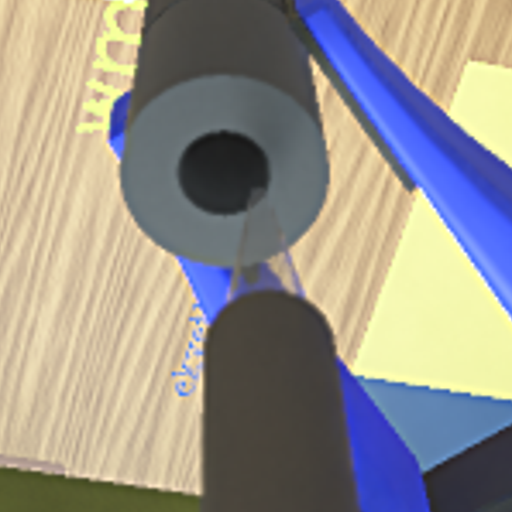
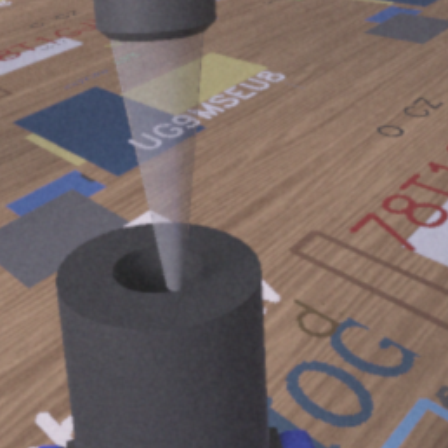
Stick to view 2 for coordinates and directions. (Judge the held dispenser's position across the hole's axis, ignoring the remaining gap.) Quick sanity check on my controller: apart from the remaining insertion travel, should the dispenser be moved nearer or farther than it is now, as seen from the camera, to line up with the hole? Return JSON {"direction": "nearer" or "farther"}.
{"direction": "farther"}
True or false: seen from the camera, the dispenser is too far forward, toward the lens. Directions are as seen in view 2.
True
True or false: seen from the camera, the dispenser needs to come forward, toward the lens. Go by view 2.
False
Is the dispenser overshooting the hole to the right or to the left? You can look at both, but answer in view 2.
right
